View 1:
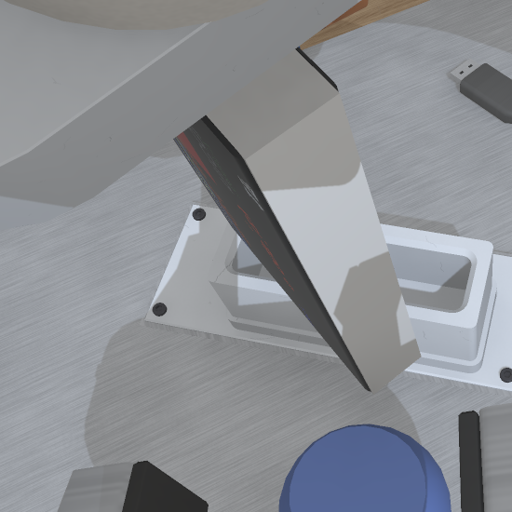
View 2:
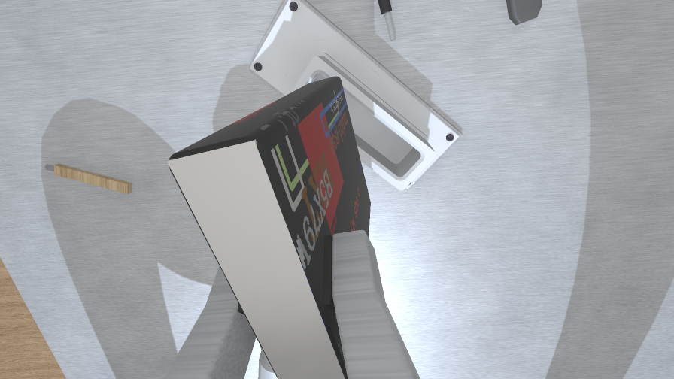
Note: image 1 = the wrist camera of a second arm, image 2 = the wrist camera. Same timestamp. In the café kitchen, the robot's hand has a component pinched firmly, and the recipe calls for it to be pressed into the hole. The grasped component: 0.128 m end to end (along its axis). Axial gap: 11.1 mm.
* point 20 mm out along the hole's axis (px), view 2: [362, 137]
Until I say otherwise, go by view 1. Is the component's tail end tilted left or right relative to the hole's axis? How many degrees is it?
3 deg left
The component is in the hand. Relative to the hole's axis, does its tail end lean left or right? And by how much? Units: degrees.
3 deg left
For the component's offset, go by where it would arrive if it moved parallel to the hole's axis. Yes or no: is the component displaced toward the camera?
Yes
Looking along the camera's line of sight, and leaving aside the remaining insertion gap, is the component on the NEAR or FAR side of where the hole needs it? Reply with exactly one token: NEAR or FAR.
NEAR
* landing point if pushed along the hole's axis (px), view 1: [326, 299]
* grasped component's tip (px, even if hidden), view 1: [320, 284]
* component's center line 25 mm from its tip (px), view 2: [335, 163]
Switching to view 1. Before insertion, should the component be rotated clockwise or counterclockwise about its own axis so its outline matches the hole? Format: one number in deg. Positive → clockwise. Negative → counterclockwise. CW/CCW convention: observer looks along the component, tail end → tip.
-38
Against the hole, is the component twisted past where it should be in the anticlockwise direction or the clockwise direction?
clockwise
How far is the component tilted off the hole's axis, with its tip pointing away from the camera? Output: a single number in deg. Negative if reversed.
+1
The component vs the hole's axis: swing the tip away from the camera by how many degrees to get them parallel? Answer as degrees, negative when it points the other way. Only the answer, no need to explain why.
-1
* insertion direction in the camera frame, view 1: [0.06, 0.44, 0.90]
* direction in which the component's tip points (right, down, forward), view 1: [0.10, 0.40, 0.91]
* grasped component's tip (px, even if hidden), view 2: [340, 149]
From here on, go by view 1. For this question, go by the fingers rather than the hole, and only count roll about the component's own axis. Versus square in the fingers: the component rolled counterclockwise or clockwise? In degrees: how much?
1 deg clockwise
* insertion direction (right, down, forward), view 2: [0.07, -0.41, 0.91]
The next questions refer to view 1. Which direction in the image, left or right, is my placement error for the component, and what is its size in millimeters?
Left, 12.2 mm
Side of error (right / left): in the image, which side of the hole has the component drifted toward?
Left
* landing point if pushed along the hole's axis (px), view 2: [341, 144]
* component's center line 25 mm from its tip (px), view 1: [302, 250]
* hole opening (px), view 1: [349, 261]
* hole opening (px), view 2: [362, 129]
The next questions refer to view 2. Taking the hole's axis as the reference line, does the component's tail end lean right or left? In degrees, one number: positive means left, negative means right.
+3
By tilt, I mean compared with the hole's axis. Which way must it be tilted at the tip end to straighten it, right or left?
left
